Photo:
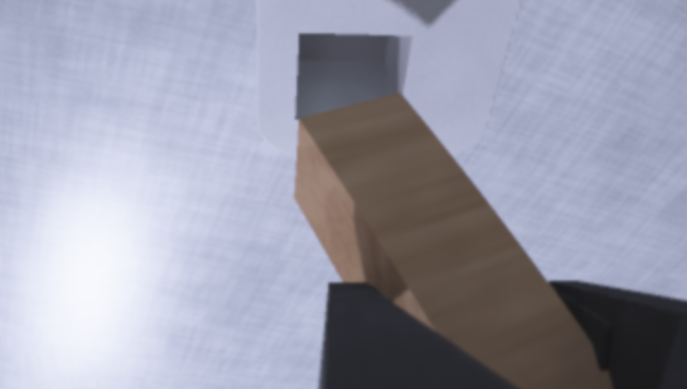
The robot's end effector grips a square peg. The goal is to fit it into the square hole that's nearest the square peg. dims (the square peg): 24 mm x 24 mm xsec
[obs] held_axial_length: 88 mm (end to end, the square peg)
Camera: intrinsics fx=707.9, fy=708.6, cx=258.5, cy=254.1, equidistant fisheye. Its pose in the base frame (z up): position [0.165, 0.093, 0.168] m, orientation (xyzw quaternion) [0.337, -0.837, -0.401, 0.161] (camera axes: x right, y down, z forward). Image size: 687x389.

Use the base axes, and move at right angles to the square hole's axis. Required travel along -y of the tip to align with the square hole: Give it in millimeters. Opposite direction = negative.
2.5

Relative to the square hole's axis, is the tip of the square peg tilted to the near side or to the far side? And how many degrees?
Near side, 6°

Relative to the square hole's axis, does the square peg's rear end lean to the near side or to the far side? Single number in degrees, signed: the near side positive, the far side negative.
-6

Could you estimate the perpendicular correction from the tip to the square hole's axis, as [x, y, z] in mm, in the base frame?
[-2.5, -2.5, 0.0]

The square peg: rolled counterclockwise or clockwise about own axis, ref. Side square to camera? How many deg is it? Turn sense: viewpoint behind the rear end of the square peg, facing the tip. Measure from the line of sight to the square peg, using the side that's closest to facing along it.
Clockwise, 29°

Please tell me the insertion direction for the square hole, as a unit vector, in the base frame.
[0.00, 0.00, -1.00]

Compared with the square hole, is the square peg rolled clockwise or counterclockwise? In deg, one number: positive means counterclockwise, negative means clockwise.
0

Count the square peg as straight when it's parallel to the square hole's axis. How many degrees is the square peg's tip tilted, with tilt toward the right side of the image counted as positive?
-21°

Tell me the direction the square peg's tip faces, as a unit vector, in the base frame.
[0.28, 0.25, -0.93]
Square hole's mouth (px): (351, 79)
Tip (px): (346, 146)
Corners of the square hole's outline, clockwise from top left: (298, 33), (412, 36), (397, 121), (294, 120)
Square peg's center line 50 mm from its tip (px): (466, 326)
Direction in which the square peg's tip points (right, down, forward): [-0.37, -0.73, 0.57]
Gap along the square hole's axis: 24.4 mm
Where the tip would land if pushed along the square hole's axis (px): (337, 79)
